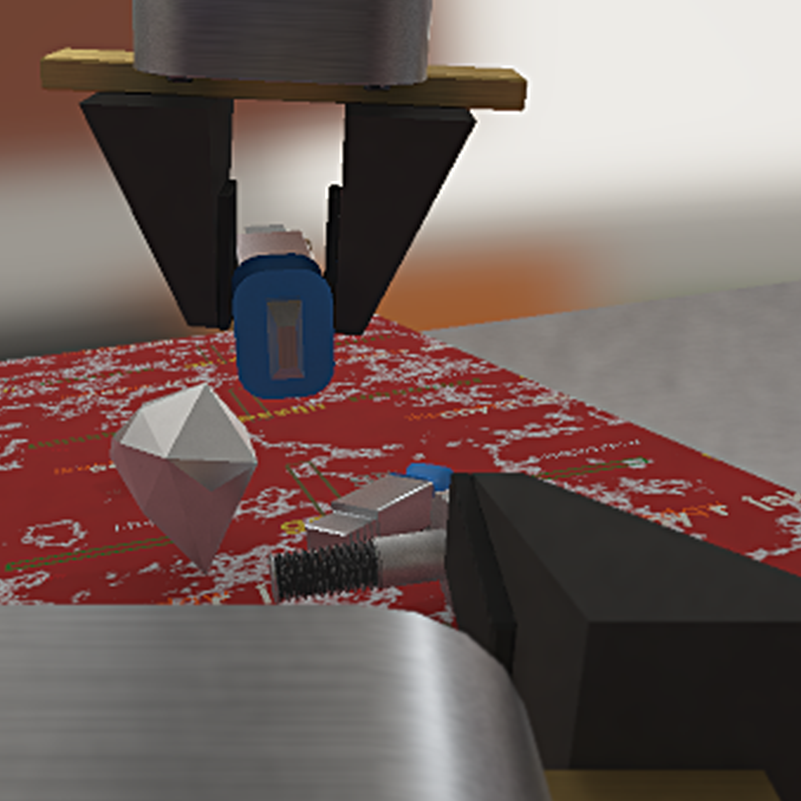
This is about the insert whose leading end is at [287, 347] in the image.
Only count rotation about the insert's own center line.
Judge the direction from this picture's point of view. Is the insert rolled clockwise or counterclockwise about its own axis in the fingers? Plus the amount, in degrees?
5 deg counterclockwise
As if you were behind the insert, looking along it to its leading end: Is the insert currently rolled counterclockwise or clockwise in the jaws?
Clockwise
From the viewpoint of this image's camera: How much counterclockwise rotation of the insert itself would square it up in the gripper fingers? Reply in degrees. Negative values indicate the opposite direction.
-5
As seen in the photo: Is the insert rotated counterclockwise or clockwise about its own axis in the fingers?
Counterclockwise
